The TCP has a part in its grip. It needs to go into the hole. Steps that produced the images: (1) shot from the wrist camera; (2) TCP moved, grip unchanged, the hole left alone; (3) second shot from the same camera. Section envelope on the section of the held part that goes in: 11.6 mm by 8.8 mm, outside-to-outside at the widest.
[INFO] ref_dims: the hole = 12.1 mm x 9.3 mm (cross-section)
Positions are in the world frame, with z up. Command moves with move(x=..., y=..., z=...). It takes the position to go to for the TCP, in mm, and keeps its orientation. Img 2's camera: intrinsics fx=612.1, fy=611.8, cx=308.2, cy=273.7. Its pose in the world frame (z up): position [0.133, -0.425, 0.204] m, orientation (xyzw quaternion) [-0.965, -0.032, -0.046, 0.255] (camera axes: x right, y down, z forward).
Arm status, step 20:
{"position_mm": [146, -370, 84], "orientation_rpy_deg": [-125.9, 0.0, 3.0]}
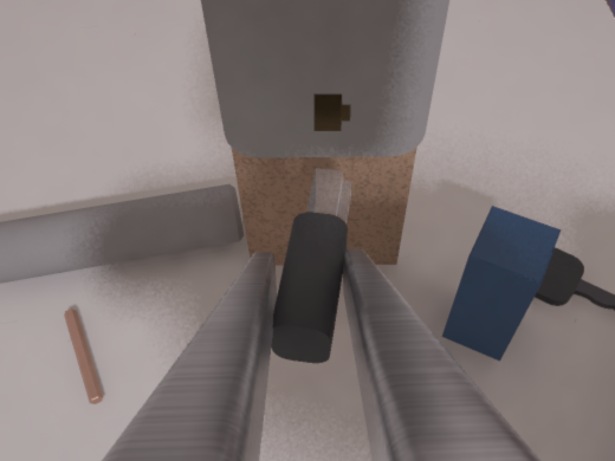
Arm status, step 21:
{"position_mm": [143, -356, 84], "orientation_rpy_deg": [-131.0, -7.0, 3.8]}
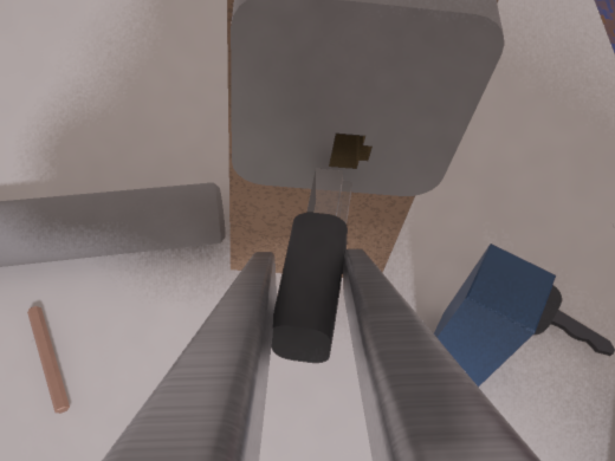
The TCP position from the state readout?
[143, -356, 84]
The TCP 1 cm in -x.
move(x=133, y=-356, z=84)
